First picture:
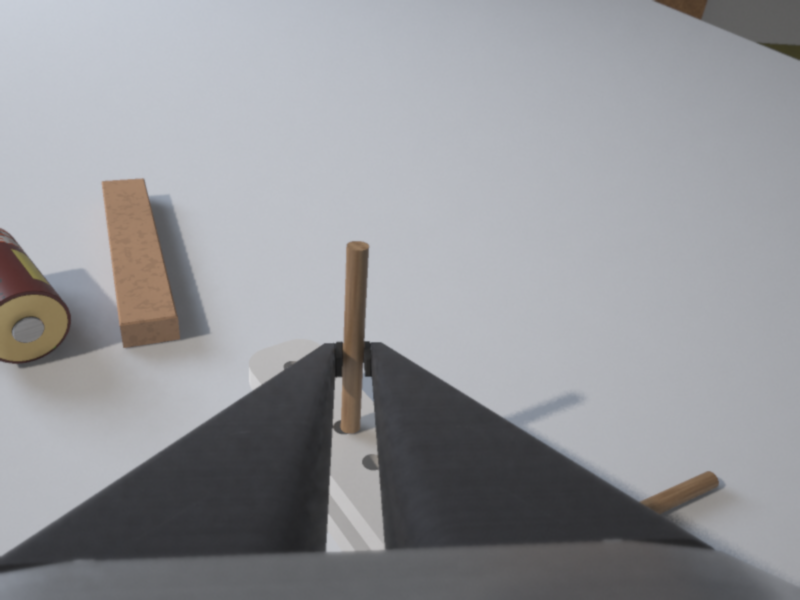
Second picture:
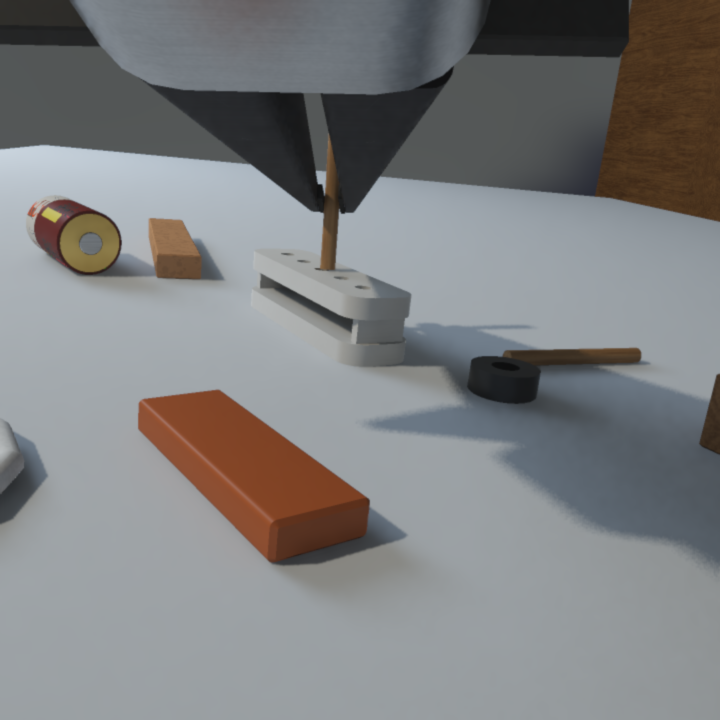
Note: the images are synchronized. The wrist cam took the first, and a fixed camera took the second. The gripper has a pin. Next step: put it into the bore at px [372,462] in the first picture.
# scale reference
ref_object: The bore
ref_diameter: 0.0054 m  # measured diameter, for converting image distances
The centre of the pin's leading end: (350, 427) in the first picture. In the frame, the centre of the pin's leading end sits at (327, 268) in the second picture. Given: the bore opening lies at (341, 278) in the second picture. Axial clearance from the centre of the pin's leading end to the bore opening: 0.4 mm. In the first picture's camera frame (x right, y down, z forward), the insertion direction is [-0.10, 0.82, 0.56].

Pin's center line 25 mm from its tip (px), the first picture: (353, 346)
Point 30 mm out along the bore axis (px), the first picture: (383, 369)
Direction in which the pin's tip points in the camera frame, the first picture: [-0.07, 0.87, 0.49]
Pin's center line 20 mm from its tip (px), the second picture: (331, 208)
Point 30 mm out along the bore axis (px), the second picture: (350, 182)
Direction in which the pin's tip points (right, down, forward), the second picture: [-0.07, 0.98, 0.21]
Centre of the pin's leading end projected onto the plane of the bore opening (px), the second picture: (327, 270)
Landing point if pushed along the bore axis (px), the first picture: (350, 428)

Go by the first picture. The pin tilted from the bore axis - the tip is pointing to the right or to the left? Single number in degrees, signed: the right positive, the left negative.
+2

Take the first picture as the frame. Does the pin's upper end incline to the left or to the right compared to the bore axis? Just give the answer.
Left

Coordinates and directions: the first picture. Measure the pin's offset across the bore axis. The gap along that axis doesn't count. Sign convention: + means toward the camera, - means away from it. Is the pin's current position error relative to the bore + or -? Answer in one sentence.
The error is -.

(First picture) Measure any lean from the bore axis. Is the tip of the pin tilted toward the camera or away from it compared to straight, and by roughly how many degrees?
Toward the camera, 5°

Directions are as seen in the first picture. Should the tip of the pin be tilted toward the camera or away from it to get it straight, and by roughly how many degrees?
Away from the camera, 5°
